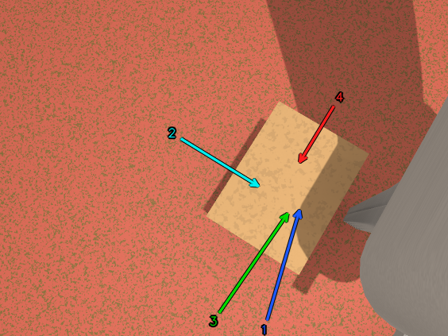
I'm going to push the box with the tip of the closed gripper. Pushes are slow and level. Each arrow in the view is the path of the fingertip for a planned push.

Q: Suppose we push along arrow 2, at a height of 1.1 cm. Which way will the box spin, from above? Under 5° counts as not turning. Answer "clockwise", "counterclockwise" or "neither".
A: neither

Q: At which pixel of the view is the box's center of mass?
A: [280, 193]

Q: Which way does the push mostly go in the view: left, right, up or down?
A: right

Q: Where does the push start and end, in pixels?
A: From [181, 139] to [257, 185]
